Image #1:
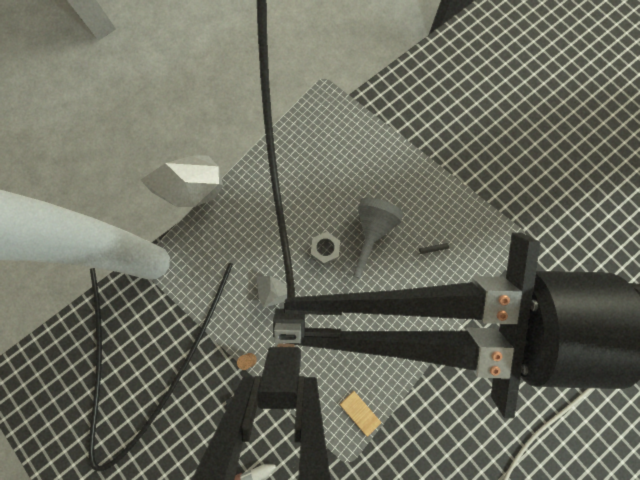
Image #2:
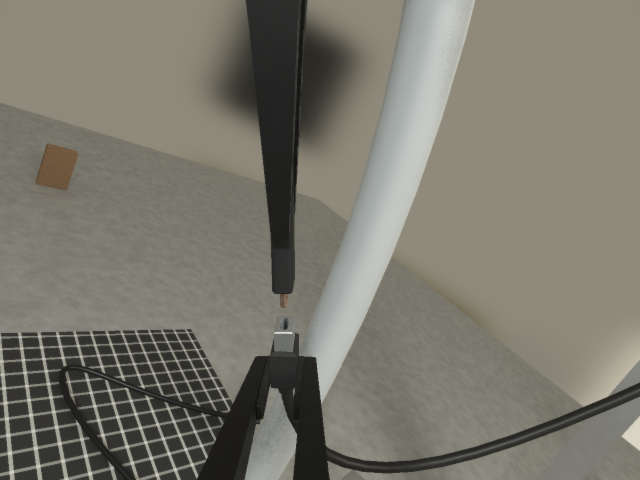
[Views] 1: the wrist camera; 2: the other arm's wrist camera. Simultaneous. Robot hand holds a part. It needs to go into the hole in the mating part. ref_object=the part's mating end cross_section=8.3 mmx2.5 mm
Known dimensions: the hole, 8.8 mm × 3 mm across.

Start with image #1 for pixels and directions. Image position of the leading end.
(285, 345)

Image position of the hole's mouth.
(287, 337)

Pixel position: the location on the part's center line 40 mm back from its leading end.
(277, 399)

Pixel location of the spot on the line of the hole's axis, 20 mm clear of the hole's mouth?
(283, 358)

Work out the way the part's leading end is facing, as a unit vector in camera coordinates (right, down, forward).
[0.00, -0.24, 0.97]

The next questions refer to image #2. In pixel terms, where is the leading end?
(284, 303)

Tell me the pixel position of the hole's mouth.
(284, 323)

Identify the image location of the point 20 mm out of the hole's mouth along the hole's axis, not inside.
(283, 274)

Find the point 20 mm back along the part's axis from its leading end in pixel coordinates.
(283, 252)

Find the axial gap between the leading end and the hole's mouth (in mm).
9 mm

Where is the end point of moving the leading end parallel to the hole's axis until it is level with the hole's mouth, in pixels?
(284, 323)

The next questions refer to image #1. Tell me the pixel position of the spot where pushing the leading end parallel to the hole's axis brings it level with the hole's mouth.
(287, 337)

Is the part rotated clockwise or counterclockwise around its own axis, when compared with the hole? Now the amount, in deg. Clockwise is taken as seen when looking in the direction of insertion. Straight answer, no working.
0°

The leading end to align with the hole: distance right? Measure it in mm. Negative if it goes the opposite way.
0

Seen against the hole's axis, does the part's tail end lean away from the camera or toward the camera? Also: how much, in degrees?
0°

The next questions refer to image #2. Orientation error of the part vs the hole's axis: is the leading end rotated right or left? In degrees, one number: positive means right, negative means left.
0

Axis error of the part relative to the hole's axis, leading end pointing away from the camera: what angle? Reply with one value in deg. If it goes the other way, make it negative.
0
